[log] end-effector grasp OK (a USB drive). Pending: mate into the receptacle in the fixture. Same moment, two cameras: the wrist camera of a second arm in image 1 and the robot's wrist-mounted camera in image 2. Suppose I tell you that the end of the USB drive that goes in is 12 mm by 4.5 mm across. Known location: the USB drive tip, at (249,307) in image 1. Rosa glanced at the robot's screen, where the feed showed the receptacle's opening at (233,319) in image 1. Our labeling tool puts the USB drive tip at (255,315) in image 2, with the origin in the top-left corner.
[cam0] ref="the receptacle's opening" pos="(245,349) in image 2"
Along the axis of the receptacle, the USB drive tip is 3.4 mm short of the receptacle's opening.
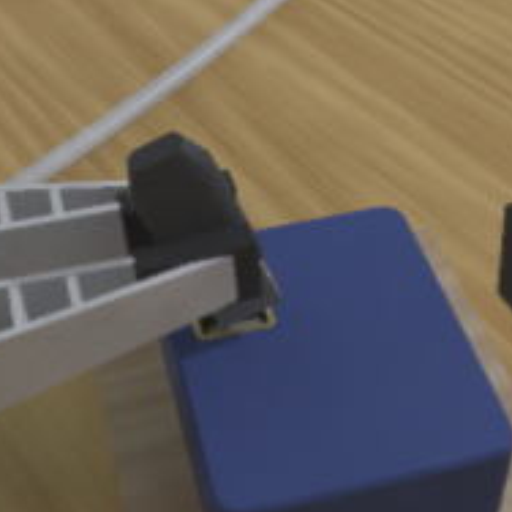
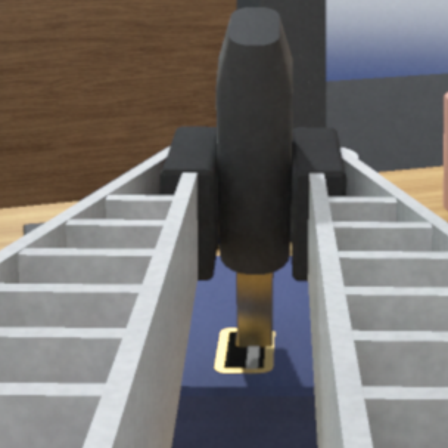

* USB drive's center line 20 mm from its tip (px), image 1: (206,237)
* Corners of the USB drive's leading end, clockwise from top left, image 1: (216,313), (276,284), (283,302), (222,331)
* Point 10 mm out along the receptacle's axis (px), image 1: (230,279)
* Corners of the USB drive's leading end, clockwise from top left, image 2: (239,285), (273,286), (273,348), (236,347)
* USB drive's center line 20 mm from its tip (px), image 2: (255,185)
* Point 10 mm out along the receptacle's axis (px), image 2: (244,272)
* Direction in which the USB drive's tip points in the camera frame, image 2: [0.00, 0.87, 0.49]
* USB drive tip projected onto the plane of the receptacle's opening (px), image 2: (256,340)
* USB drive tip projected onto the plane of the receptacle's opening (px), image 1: (250,321)
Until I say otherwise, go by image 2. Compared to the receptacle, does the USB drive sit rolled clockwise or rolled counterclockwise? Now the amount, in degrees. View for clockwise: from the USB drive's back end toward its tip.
1 degree counterclockwise
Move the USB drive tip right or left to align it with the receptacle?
Left
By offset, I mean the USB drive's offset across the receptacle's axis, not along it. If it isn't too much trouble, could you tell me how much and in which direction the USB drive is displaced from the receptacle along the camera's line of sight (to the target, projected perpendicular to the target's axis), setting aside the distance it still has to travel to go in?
3 mm away from the camera
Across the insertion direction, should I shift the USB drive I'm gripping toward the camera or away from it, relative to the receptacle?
I should shift it toward the camera.
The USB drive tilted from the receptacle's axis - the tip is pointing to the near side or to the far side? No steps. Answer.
Far side
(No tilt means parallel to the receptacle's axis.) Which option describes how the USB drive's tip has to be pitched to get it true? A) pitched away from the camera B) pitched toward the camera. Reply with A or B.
B
